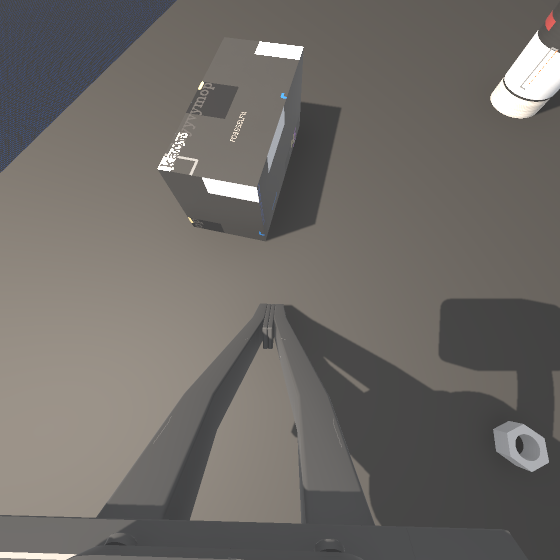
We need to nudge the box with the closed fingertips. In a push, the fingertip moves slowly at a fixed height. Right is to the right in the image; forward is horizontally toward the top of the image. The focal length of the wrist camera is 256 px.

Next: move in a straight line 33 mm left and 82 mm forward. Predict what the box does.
It slides, and turns clockwise by about 5° (seen from above).

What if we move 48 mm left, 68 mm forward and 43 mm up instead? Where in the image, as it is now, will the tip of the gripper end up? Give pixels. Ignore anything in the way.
(188, 185)

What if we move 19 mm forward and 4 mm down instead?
(272, 287)
